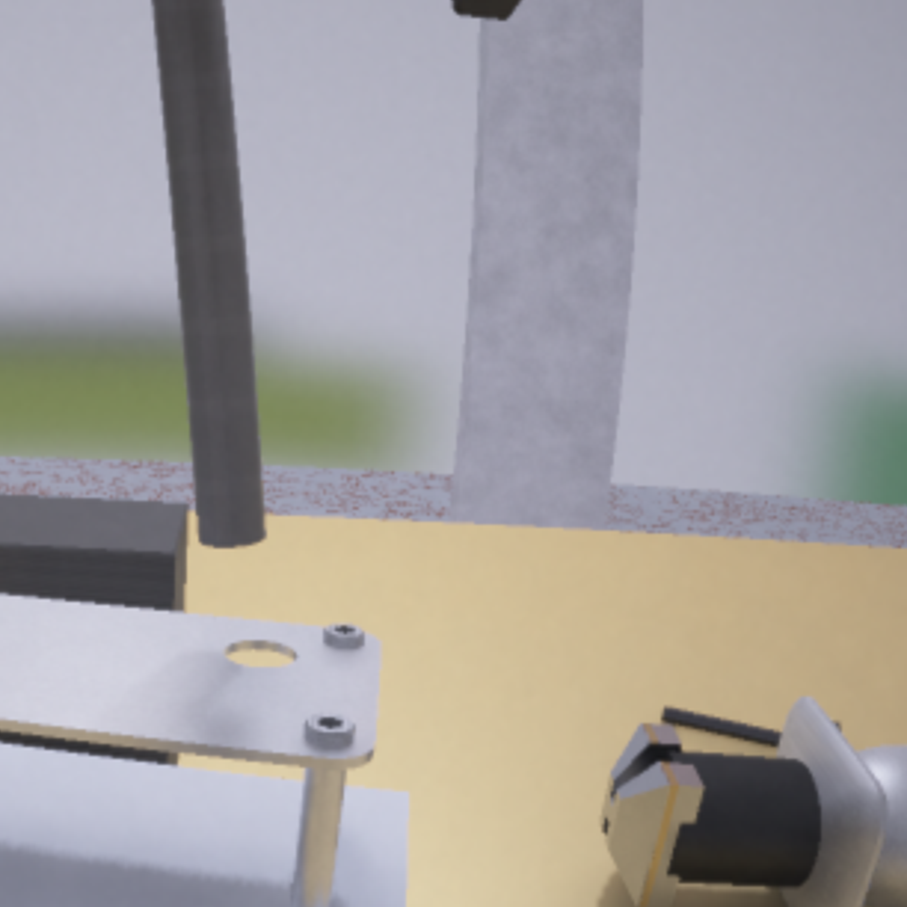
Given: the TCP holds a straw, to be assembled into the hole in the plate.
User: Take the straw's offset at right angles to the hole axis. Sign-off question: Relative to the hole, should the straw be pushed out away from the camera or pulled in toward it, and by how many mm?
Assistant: In toward the camera, 7.0 mm

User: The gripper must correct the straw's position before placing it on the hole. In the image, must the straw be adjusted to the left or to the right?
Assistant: To the right

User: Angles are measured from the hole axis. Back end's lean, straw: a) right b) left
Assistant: b

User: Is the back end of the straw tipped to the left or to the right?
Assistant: left
